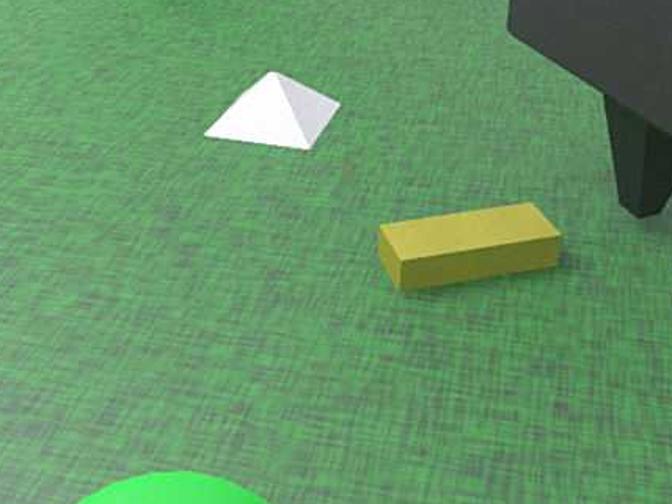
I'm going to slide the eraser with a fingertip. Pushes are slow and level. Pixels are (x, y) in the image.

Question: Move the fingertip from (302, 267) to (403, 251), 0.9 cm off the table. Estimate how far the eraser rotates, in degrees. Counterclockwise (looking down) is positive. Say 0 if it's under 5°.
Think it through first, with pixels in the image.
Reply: In the image, it goes mostly right.
The center of mass is at (468, 245). Projected to the push's height, it's at (468, 240).
The push's line passes through the center of mass.
Pushing right, through the center of mass, slides it with almost no turn.
Answer: 0
